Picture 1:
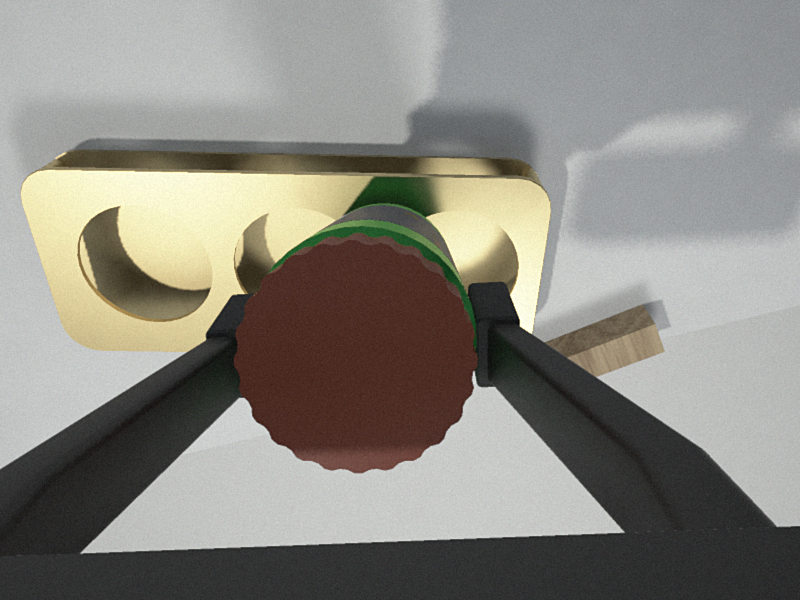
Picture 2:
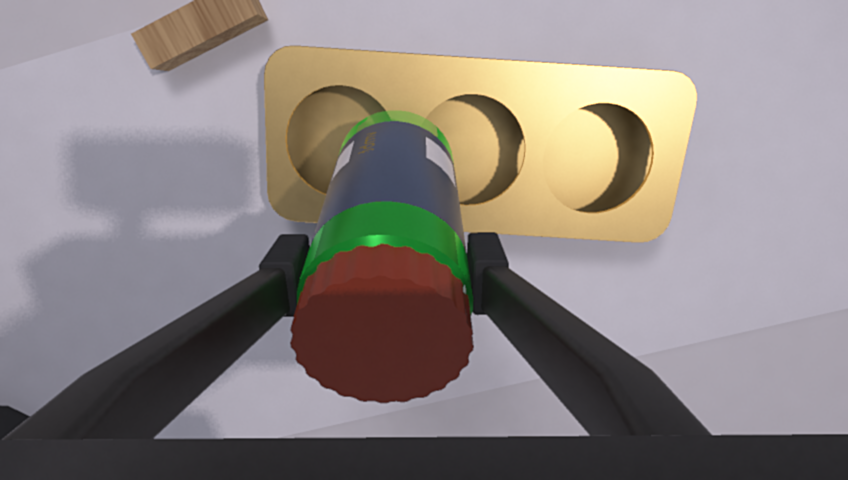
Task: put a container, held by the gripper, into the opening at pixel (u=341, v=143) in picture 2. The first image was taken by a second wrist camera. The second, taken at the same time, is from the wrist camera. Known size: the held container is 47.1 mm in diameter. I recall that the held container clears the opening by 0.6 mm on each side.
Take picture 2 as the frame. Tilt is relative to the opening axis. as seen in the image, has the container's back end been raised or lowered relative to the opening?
it's been lowered.
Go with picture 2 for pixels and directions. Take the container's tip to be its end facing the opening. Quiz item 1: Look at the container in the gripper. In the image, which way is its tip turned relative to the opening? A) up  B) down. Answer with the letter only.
A
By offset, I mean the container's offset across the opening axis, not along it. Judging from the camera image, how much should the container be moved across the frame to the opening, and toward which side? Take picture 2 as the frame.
24.6 mm toward the left
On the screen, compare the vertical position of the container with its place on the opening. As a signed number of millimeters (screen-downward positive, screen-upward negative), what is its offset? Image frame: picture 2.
+7.4 mm
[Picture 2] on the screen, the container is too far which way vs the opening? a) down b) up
a
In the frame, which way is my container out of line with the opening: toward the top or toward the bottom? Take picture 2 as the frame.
bottom
